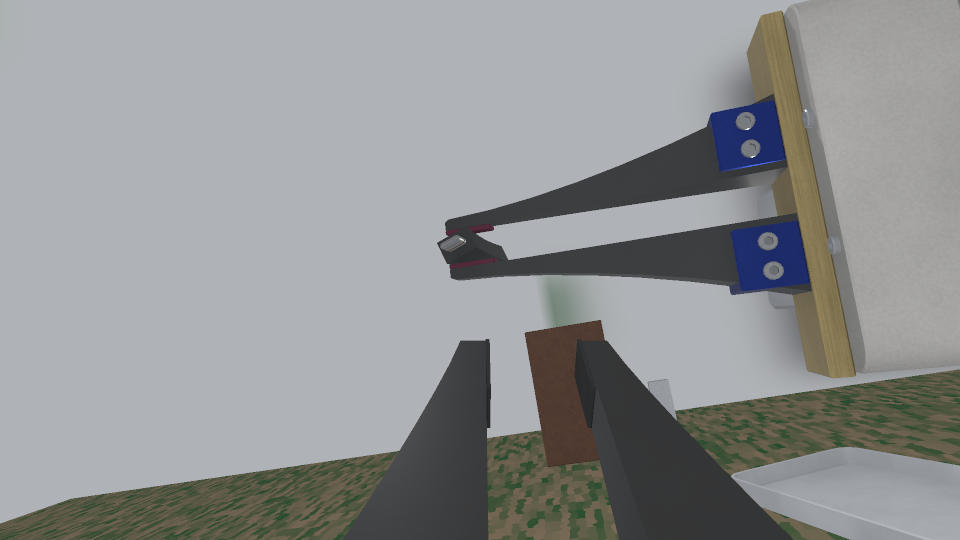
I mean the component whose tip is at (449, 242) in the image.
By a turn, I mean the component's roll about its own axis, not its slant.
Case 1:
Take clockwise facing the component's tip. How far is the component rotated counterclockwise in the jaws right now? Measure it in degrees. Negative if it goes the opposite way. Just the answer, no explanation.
20
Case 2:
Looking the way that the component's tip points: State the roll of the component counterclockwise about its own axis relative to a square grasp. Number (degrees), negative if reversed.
-20
